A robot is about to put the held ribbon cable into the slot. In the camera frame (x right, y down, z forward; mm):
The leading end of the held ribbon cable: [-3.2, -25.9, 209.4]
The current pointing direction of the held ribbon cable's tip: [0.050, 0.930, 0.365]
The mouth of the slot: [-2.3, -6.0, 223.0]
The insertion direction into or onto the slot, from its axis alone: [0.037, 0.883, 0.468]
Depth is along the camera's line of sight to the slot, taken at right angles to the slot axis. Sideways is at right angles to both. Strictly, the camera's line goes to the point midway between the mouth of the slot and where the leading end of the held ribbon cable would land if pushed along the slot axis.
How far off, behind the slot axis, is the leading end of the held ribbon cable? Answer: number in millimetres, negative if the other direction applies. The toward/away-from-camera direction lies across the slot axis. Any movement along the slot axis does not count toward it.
-2.6
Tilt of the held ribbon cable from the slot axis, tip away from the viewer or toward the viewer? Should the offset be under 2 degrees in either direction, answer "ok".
toward
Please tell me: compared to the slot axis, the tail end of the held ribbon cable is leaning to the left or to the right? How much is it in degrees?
left, 1 degree
